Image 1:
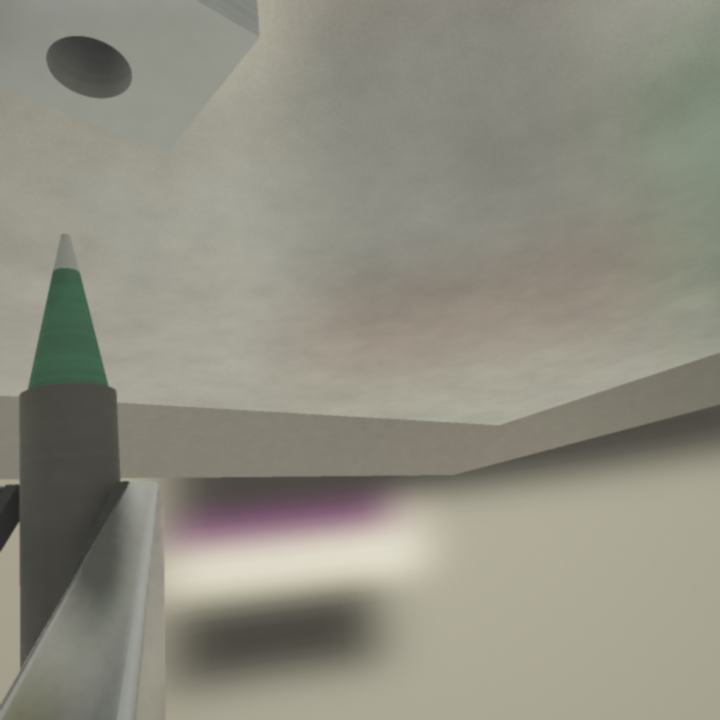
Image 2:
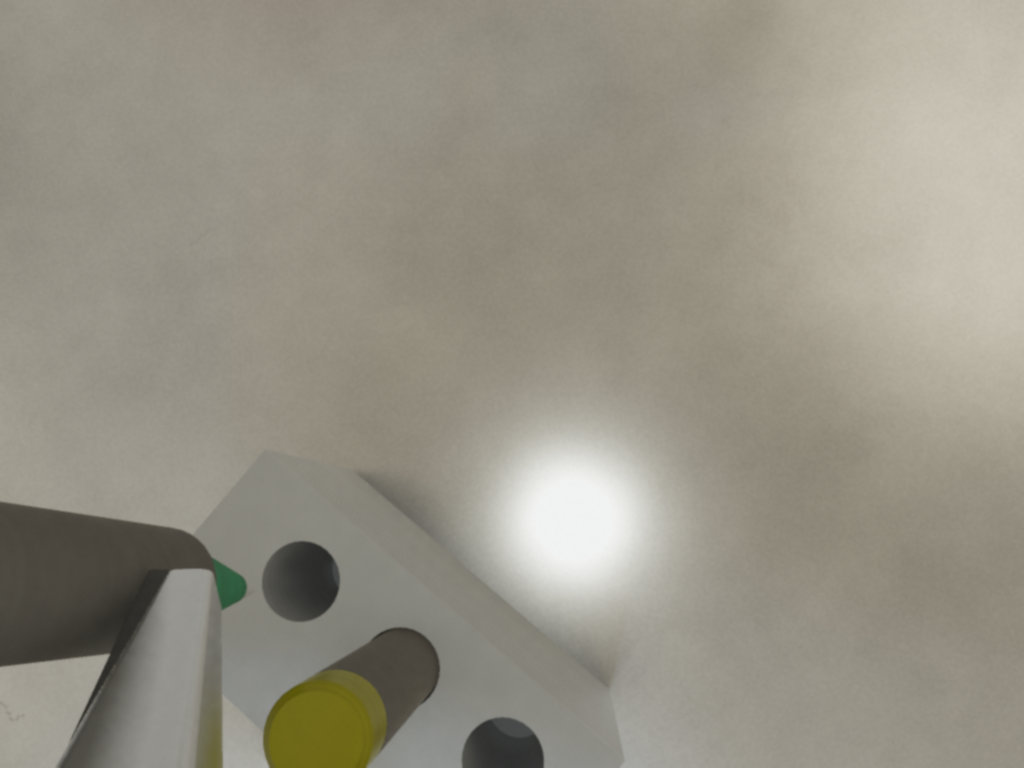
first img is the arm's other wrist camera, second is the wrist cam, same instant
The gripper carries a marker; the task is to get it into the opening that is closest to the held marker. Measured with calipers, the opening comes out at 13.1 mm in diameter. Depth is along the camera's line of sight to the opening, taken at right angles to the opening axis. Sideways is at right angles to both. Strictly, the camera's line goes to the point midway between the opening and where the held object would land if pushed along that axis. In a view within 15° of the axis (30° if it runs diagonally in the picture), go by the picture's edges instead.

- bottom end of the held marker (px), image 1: (65, 235)
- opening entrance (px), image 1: (90, 69)
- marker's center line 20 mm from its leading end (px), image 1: (68, 362)
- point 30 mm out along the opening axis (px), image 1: (82, 225)
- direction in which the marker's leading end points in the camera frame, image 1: [-0.15, -0.96, 0.25]
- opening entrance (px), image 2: (300, 581)
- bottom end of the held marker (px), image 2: (251, 588)
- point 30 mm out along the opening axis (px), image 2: (232, 596)
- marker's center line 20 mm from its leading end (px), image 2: (180, 587)
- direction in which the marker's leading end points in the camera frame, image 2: [0.10, 0.22, 0.97]
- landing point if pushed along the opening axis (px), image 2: (318, 574)
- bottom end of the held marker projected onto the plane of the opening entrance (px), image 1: (75, 75)

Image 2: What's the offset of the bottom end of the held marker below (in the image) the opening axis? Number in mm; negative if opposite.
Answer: -0.5

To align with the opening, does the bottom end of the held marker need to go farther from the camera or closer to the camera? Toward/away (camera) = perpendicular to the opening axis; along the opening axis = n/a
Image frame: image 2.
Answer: farther

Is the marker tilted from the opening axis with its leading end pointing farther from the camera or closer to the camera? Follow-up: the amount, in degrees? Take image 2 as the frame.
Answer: 1° closer

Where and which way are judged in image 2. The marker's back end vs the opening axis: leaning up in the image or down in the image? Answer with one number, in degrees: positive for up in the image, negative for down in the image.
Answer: 5

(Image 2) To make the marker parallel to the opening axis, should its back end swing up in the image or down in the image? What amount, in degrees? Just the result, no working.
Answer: 5° down

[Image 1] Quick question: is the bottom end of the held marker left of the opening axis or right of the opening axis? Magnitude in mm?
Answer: 2.2 mm left
